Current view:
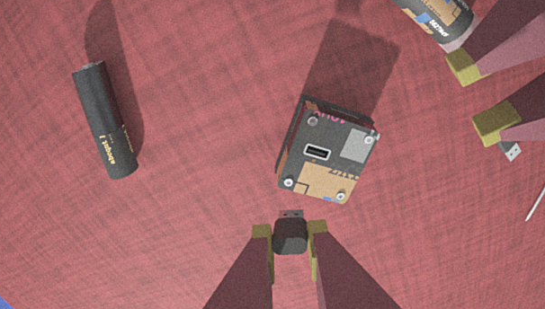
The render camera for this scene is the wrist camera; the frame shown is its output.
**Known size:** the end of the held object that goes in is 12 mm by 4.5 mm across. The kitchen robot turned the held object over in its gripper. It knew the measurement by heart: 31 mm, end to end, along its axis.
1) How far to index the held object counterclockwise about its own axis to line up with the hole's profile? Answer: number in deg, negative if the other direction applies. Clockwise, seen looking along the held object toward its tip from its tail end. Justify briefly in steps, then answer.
Across its tip, its midline runs from (279, 214) to (303, 213)
Matched to the hole, that would run from (280, 210) to (303, 217)
So it's rolled about 22° counterclockwise
So: -22
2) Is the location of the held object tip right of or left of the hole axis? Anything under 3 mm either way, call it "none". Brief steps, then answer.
Tip at (291, 213), hole at (317, 152)
Gap along the axis ≈ 26.4 mm
Pushed straight in, it lands at (289, 184)
Its miss has a component of 33.3 px left
Scale that way ≈ 1.84 px/mm
Offset = 33.3 / 1.84 = 18.1 mm
So: Left
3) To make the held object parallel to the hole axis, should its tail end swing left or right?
Right
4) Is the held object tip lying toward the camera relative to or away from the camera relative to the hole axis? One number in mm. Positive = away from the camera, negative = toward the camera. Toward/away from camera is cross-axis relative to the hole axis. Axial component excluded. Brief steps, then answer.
Tip at (291, 213), hole at (317, 152)
Gap along the axis ≈ 26.4 mm
Pushed straight in, it lands at (289, 184)
Its miss has a component of 27.4 px away from the camera
Scale that way ≈ 1.58 px/mm
Offset = 27.4 / 1.58 = 17.3 mm
So: 17.3
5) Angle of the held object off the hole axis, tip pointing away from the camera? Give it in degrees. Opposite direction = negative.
14
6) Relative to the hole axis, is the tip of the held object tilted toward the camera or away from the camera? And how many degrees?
Away, 14°
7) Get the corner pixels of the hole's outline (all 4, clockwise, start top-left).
(308, 145), (329, 151), (326, 158), (304, 152)
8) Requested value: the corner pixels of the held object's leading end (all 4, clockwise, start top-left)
(279, 210), (303, 209), (303, 217), (279, 218)
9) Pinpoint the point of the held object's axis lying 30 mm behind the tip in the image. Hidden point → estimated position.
(289, 245)
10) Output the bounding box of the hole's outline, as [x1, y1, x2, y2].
[304, 145, 329, 158]
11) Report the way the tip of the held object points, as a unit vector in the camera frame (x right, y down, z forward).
[0.06, -0.37, 0.93]
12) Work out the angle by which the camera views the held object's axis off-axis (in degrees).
25°
